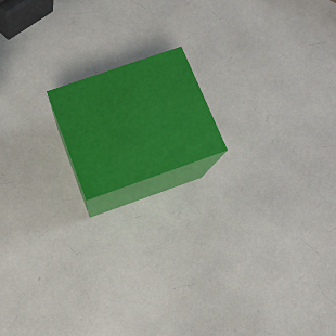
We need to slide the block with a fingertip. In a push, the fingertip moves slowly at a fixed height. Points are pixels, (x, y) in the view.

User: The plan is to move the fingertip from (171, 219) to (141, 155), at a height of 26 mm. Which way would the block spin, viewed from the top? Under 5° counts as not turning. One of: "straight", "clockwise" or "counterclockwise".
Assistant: straight
